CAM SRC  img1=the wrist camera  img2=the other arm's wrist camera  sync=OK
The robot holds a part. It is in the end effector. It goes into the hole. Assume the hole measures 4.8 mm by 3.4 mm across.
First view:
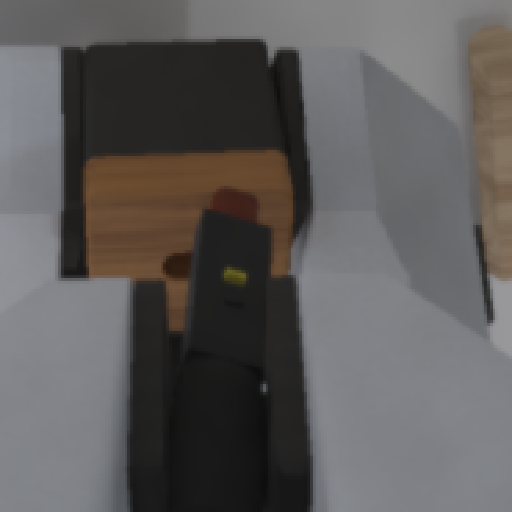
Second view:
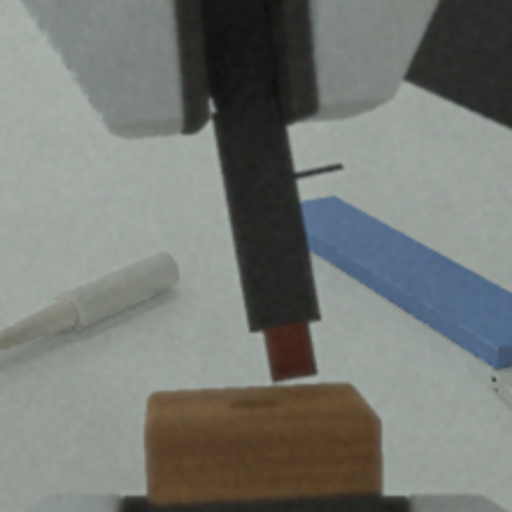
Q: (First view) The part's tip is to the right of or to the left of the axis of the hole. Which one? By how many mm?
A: right, 4.8 mm

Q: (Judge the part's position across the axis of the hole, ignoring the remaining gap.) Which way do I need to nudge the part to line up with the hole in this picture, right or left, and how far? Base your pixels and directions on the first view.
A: Left, 4.8 mm

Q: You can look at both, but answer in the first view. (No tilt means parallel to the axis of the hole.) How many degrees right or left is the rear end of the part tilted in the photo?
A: 6.0° left.

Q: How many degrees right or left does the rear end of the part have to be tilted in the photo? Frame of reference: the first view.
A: 6.0° right.

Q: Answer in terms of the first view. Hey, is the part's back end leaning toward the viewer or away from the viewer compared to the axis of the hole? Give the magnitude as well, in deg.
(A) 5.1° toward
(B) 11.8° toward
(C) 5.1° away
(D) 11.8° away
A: B

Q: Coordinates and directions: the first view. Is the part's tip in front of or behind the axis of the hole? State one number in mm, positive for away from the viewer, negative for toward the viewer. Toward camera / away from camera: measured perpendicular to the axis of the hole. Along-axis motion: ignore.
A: -7.7

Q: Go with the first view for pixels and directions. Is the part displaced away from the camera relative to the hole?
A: No

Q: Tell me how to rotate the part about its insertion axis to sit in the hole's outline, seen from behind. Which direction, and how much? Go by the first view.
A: Counterclockwise, 16.1 degrees

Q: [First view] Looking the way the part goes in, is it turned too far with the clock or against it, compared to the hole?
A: With it

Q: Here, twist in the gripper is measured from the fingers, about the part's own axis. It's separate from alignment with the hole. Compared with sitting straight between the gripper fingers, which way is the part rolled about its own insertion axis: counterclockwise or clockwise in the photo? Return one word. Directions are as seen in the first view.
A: clockwise

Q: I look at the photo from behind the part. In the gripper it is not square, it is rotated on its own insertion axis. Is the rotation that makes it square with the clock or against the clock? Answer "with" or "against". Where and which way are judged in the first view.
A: against
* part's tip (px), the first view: (235, 202)
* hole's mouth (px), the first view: (189, 267)
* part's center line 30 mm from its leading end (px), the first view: (220, 413)
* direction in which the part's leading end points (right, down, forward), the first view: [0.06, -0.41, 0.91]
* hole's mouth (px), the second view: (257, 403)
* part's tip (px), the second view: (295, 379)
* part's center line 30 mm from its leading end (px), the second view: (238, 59)
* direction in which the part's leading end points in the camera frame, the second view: [0.17, 0.98, -0.05]
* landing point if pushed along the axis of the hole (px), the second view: (295, 384)
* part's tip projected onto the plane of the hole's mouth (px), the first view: (235, 198)
